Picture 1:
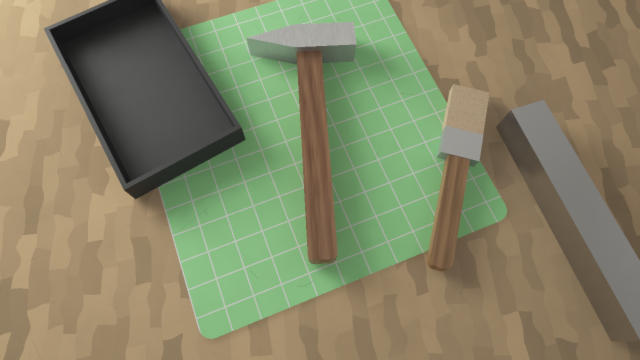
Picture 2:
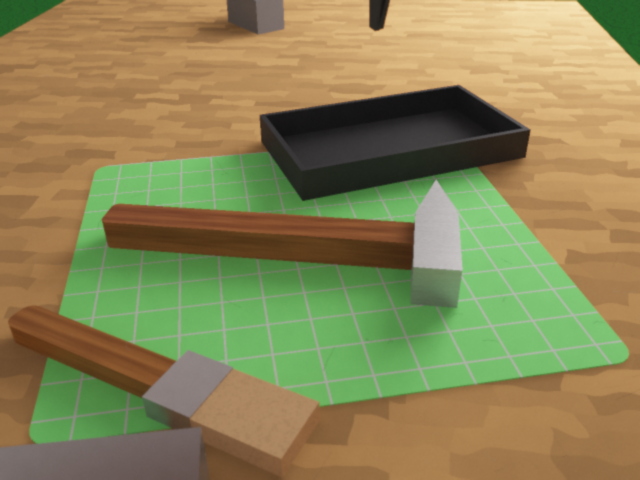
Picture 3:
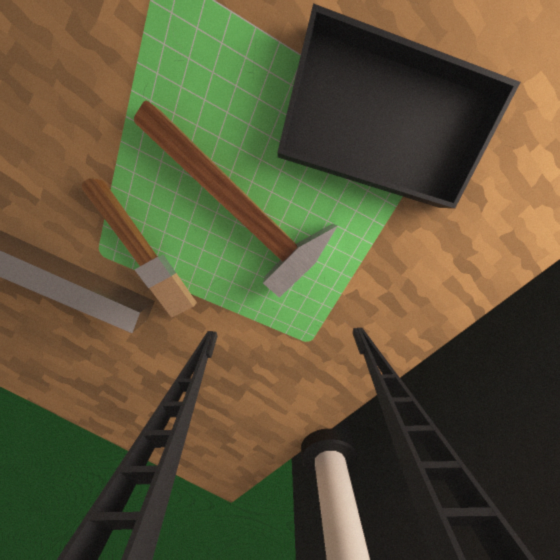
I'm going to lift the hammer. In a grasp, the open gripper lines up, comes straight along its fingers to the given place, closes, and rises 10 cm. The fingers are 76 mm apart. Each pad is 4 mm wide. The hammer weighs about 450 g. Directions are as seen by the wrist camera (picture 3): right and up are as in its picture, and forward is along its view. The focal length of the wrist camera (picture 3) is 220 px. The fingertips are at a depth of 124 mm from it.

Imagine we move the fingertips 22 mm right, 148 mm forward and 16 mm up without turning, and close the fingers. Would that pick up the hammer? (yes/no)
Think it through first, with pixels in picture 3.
Open fingertips: (268, 291) and (330, 289)
Their height above the table: 5 mm
Way in: clear.
The fingers overlap it by 6 mm from their tips.
They only catch its edge, so the first finger pushes it aside.
Answer: no

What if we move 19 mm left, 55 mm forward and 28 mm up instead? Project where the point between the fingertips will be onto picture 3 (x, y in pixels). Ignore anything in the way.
(260, 281)

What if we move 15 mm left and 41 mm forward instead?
(263, 318)

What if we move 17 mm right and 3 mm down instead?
(314, 337)
